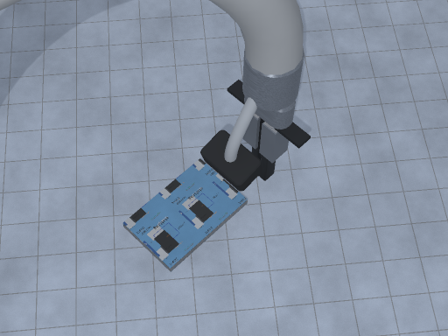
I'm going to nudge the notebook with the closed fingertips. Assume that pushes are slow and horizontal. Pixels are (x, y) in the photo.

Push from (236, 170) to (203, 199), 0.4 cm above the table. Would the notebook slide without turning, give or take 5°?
Yes.
